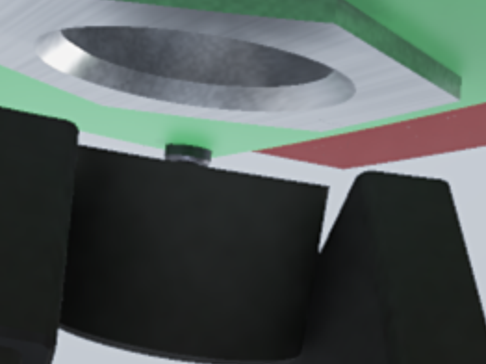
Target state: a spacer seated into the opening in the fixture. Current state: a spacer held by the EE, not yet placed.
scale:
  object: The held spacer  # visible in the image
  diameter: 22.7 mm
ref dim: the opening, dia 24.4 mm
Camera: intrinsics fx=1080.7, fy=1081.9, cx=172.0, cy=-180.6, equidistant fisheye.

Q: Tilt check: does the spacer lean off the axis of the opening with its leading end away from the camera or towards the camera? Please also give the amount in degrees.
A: Towards, 8 deg

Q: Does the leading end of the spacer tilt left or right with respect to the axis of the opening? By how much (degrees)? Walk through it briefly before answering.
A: Leading end at (199, 165)
10 mm back along its center line: (180, 277)
If it were straight, that would be at (183, 278)
The difference has a component of 3.0 px left
At about 11.74 px/mm, that's 3.0 / 11.74 = 0.3 mm
Its rear end leans asin(0.3 / 10) = 2° that way, so its leading end points right
=> Right, 2 deg

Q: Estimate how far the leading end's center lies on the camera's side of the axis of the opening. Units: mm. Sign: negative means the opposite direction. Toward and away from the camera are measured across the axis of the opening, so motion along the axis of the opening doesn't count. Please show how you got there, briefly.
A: Leading end at (199, 165), opening at (193, 74)
Gap along the axis ≈ 7.8 mm
Pushed straight in, it lands at (212, 80)
Its miss has a component of 3.1 px away from the camera
Scale that way ≈ 2.49 px/mm
Offset = 3.1 / 2.49 = 1.2 mm
=> -1.2
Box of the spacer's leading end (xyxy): [71, 142, 328, 185]
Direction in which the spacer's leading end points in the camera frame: [0.17, -0.93, 0.31]
